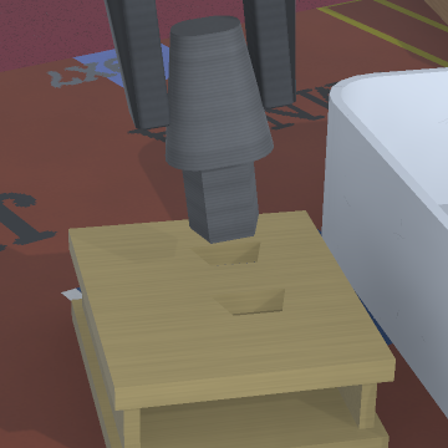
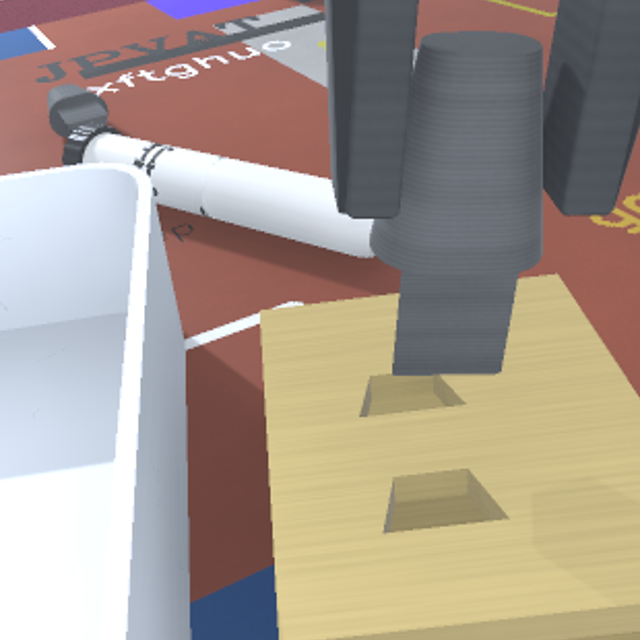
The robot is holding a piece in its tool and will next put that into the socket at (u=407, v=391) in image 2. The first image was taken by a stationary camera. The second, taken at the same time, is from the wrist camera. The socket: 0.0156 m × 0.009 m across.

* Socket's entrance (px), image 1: [252, 302]
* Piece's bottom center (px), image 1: [228, 231]
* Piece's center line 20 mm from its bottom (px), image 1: [218, 138]
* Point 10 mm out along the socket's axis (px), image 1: [254, 257]
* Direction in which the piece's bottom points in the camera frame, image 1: [0.08, 0.84, 0.54]
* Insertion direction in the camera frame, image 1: [-0.04, 0.86, 0.52]
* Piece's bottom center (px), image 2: [439, 357]
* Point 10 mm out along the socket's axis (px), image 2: [404, 336]
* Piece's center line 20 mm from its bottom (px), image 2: [457, 225]
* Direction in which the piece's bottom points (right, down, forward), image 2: [0.00, 0.87, 0.50]
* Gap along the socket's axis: 12.0 mm
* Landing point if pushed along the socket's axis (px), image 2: [441, 424]
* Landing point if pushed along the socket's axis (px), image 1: [227, 285]

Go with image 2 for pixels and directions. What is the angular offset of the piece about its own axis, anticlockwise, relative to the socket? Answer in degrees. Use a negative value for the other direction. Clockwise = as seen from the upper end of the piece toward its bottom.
-1

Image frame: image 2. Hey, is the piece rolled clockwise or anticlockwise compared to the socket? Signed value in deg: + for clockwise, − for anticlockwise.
1

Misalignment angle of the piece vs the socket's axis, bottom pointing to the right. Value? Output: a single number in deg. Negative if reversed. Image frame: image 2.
-7

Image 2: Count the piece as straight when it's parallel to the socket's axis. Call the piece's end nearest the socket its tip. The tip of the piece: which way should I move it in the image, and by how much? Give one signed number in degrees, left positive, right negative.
-7°

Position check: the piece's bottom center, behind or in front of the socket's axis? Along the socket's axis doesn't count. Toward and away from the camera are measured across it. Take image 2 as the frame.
In front

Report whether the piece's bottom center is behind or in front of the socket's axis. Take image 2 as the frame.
In front

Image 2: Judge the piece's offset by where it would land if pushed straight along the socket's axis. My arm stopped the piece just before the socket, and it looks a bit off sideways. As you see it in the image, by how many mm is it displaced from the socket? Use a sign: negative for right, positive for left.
-4.7 mm

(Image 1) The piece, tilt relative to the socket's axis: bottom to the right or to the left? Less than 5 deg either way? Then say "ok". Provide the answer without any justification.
Right

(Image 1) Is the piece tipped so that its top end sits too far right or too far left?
left
